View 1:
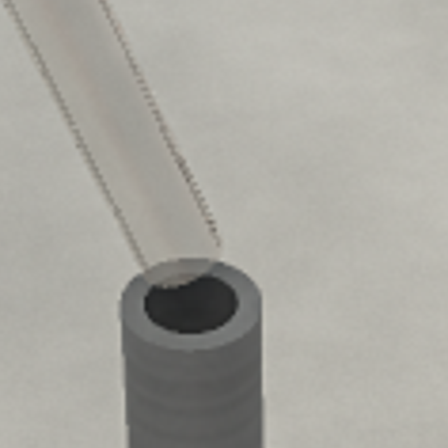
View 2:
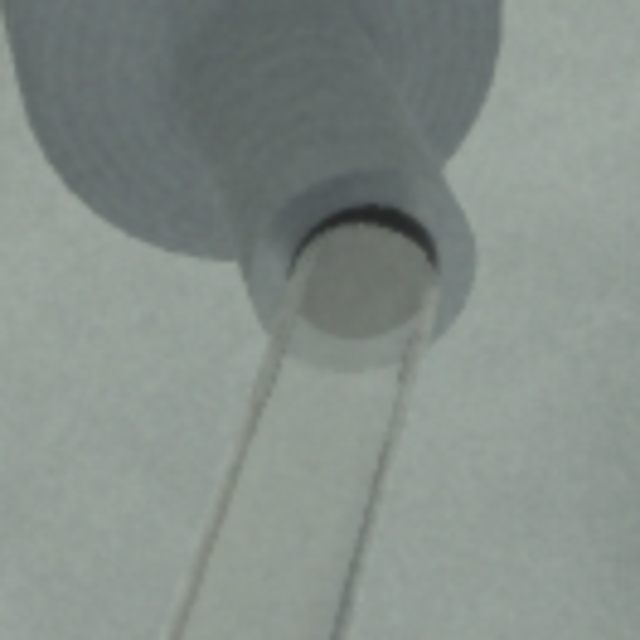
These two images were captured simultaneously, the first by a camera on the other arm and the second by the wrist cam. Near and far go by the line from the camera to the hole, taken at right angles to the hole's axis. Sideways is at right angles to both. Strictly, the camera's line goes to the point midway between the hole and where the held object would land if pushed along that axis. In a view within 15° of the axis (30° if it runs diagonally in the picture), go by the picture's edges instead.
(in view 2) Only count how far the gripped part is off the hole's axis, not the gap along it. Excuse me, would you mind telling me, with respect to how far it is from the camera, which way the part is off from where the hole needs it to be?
Too near the camera
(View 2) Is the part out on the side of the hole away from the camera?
No
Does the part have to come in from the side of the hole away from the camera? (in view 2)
No
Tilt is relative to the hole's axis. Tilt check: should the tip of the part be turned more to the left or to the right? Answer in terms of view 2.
left
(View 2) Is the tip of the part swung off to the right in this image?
Yes.
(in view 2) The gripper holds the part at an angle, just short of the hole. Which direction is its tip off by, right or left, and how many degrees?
Right, 19 degrees
